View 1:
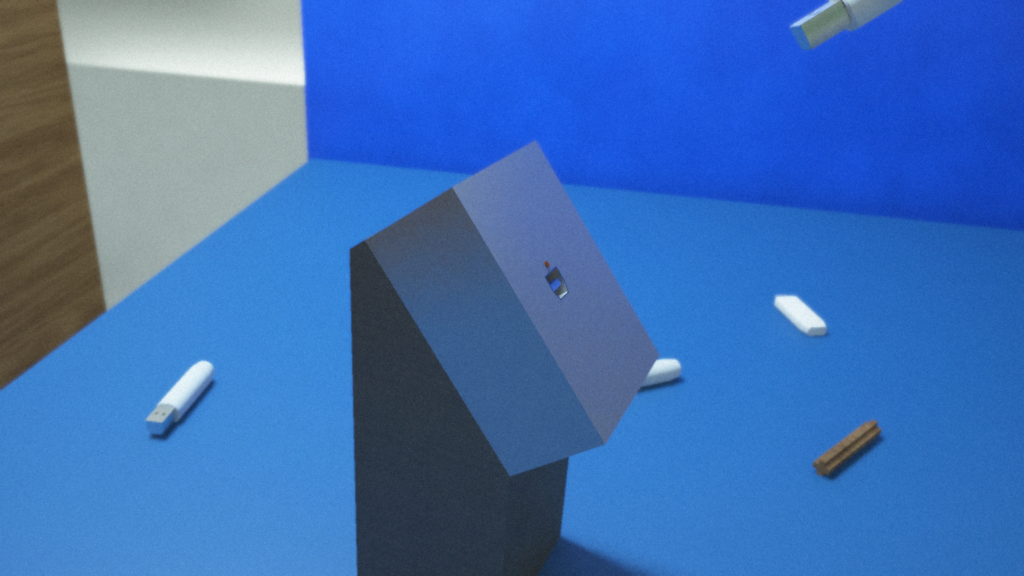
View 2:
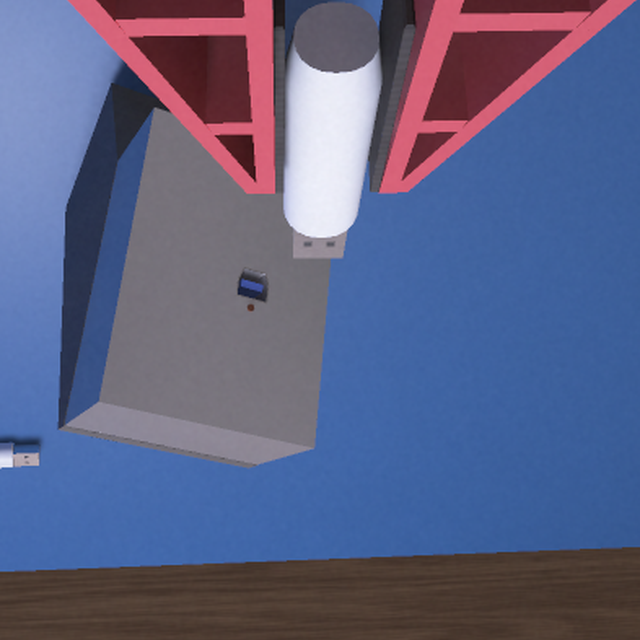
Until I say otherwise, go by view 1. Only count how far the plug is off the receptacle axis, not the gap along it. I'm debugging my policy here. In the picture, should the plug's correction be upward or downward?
Downward
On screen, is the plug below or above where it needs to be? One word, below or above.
above
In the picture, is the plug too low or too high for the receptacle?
It's too high in the picture.
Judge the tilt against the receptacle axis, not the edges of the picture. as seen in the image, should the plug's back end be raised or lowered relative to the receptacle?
it should be lowered.
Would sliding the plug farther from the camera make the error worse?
Yes
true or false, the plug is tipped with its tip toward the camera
true
